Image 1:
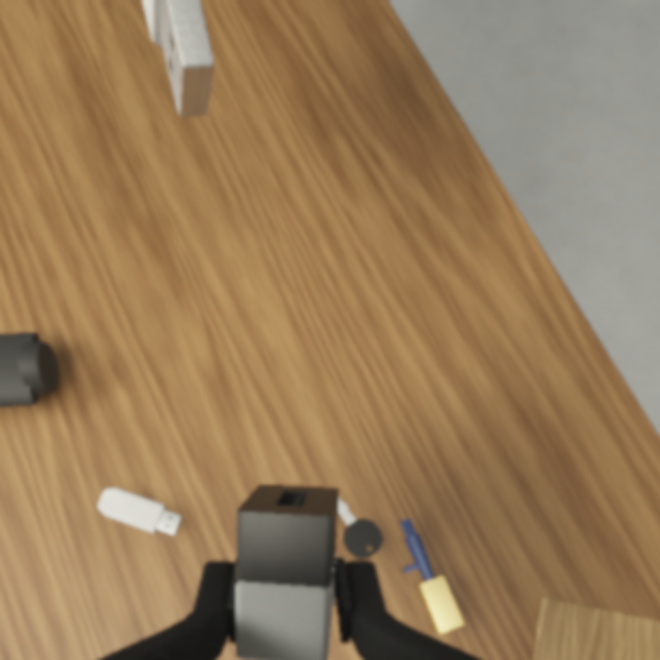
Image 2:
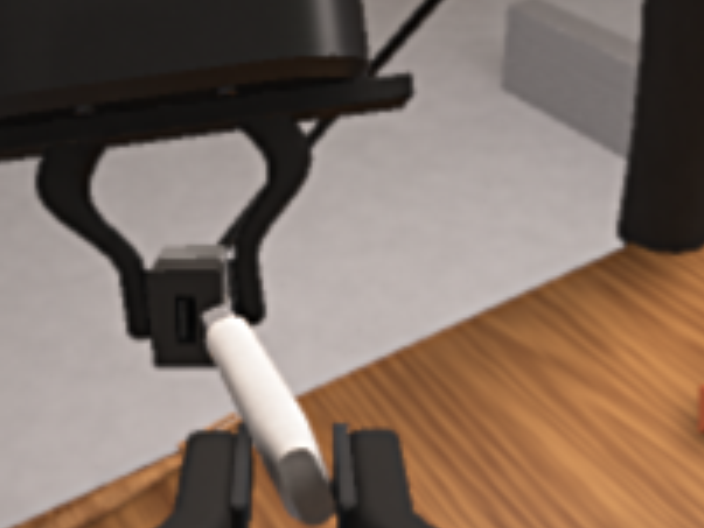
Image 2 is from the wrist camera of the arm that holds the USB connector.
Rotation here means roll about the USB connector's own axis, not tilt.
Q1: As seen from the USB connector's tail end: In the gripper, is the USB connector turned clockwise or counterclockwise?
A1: Counterclockwise

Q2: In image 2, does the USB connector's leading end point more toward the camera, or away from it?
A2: Away

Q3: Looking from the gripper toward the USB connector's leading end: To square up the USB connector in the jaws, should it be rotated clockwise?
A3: Yes

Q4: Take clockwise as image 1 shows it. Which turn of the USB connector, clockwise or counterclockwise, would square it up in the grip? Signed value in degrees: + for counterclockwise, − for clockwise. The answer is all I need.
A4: +20
